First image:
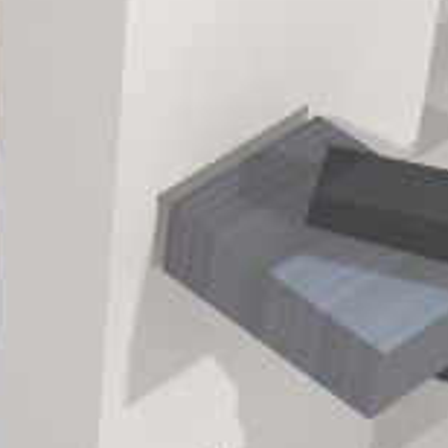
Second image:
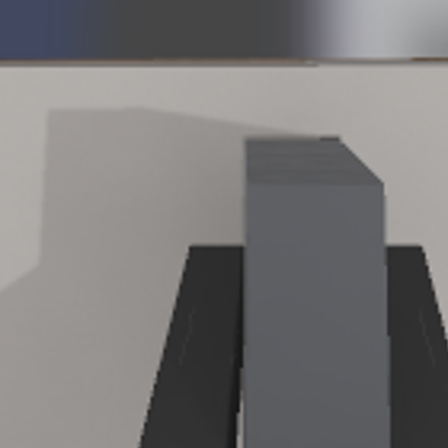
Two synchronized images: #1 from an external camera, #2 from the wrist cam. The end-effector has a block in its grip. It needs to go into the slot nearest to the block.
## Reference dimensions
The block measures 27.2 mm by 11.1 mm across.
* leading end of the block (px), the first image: (240, 191)
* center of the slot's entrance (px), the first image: (230, 185)
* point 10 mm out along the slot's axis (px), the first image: (288, 221)
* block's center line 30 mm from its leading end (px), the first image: (417, 314)
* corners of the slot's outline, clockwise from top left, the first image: (157, 195), (308, 103), (299, 176), (151, 269)
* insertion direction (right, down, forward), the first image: [-0.67, -0.53, 0.53]
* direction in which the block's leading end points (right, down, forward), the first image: [-0.66, -0.57, 0.49]
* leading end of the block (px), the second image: (293, 267)
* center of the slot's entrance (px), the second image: (291, 264)
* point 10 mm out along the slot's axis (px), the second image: (301, 285)
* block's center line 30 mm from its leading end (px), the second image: (312, 349)
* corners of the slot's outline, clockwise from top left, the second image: (241, 136), (341, 135), (344, 397), (238, 402)
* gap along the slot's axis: 2 mm
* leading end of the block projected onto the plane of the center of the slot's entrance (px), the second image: (291, 264)
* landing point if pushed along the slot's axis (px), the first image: (230, 185)

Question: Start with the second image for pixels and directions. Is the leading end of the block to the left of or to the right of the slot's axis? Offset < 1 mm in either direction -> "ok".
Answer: ok

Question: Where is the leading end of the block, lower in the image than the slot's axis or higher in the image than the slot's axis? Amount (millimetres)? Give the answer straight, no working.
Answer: 0 mm

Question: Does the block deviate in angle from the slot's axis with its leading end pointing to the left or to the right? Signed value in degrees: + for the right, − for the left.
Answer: +3.2

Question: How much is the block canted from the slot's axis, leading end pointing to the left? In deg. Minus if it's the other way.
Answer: -3.2
